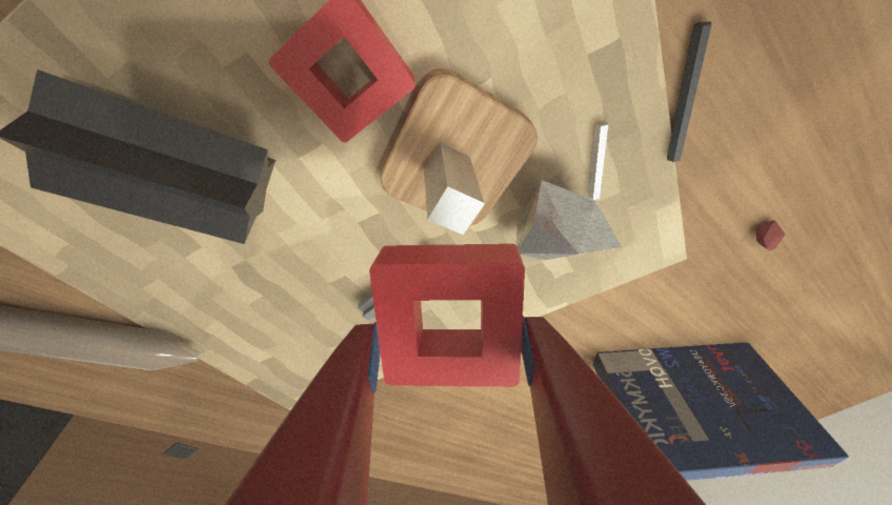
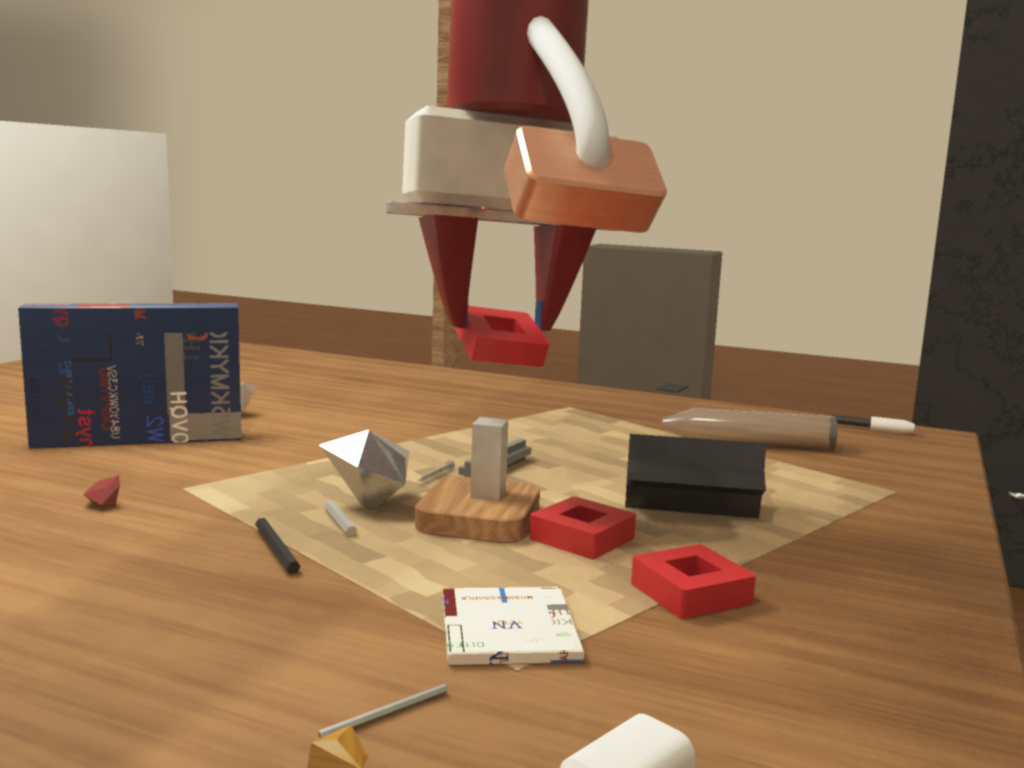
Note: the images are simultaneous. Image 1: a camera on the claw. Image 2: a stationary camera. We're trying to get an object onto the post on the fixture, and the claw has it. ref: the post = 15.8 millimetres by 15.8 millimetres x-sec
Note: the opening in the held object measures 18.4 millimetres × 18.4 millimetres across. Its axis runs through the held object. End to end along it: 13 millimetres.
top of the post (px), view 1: (455, 211)
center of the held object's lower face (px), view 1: (450, 304)
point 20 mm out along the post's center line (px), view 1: (461, 244)
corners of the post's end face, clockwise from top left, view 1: (447, 186), (484, 203), (462, 234), (427, 219)
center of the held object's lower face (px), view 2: (498, 347)
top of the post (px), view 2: (490, 421)
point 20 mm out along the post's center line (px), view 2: (491, 384)
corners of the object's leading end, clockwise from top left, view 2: (453, 326), (521, 334), (544, 368), (471, 360)
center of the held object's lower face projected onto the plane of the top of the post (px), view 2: (495, 417)
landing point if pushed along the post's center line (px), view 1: (441, 231)
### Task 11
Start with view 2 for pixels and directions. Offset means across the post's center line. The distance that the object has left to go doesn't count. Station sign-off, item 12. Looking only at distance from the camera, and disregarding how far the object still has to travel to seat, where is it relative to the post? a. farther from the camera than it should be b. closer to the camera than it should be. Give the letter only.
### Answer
a
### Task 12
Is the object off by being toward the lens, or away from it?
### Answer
Away from the lens, 10.0 mm.
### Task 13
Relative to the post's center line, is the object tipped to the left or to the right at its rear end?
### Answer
right
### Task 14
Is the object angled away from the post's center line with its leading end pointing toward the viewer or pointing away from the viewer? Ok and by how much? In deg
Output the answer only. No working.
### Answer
13 degrees away
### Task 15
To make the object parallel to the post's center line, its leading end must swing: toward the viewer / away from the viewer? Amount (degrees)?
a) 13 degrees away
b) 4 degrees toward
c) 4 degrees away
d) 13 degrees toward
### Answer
d
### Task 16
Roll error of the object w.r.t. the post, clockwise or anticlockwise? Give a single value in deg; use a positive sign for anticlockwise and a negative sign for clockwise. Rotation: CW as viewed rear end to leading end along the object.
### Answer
31
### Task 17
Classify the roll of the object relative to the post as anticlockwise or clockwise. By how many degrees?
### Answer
31 degrees anticlockwise
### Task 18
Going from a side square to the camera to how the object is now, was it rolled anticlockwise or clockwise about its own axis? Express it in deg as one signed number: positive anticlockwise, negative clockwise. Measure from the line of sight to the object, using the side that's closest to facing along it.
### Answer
22
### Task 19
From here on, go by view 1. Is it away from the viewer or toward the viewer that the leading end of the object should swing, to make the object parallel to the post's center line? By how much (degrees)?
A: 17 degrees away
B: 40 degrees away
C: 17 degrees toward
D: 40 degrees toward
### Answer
C
